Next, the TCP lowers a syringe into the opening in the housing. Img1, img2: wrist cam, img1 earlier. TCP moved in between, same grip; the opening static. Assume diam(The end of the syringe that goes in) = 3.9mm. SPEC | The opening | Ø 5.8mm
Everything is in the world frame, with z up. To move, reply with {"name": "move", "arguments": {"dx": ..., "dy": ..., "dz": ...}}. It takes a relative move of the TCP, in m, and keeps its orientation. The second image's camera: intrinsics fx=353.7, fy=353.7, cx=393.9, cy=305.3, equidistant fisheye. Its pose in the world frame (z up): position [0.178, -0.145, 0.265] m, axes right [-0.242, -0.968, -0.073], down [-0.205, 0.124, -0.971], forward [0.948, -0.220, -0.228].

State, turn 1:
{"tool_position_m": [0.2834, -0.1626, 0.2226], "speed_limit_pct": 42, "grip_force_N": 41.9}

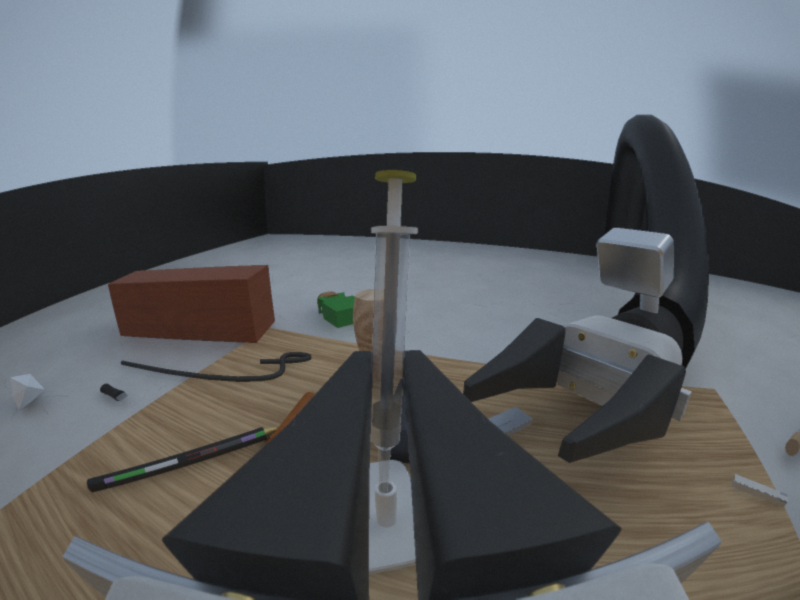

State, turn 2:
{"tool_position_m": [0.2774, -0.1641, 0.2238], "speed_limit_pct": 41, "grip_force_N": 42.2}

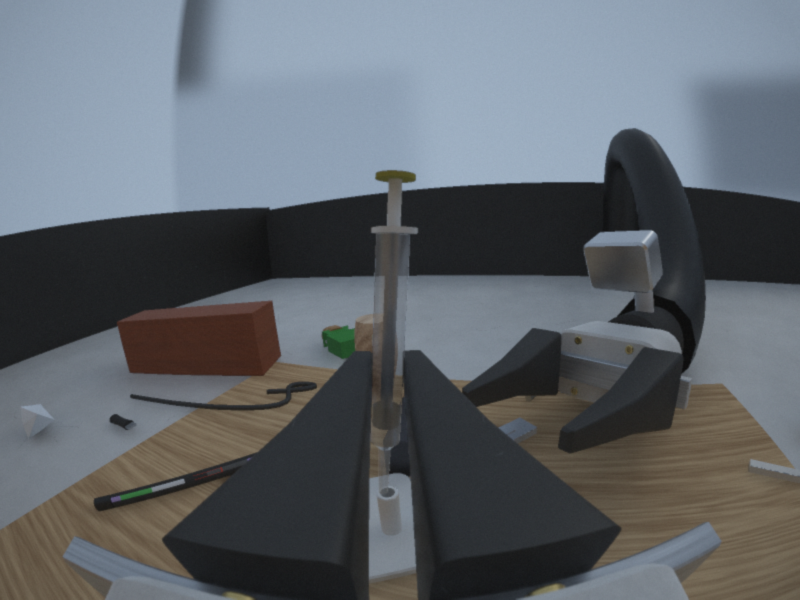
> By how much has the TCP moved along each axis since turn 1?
[-0.0060, -0.0015, 0.0012]
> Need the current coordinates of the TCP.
[0.2774, -0.1641, 0.2238]
